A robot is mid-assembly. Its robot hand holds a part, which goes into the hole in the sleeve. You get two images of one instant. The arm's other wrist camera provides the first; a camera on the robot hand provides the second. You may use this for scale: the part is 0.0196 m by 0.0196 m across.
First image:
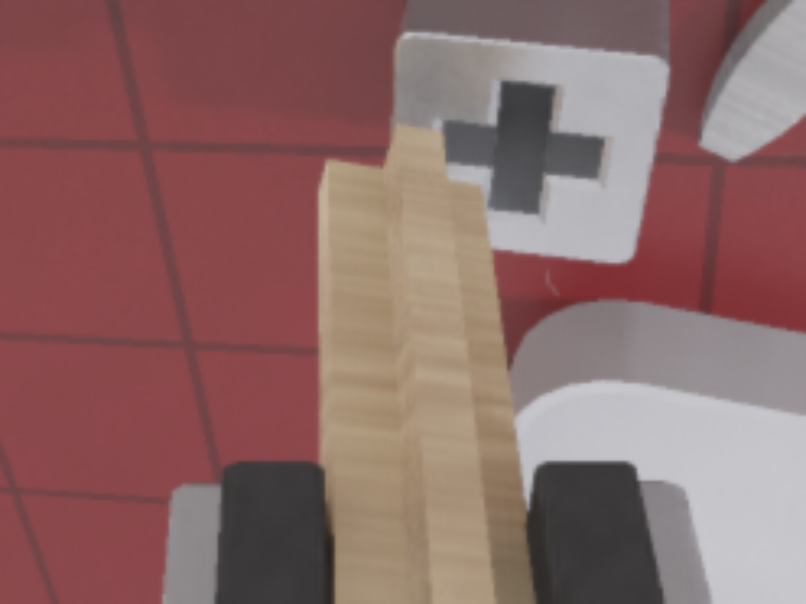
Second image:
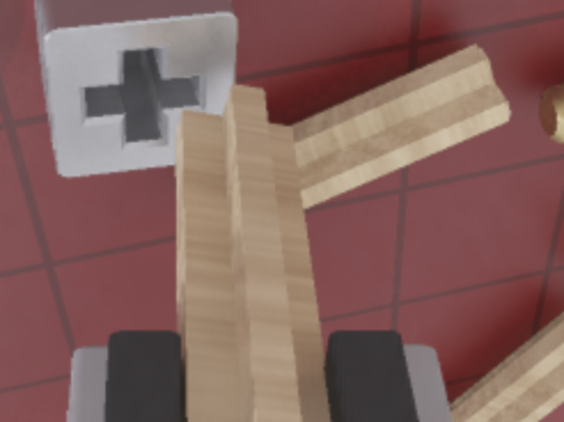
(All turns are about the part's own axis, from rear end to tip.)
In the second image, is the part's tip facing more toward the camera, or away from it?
Away
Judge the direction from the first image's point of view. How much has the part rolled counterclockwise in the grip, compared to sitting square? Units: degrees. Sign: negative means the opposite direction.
-12
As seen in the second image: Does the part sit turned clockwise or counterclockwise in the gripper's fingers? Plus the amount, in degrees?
Clockwise, 12°
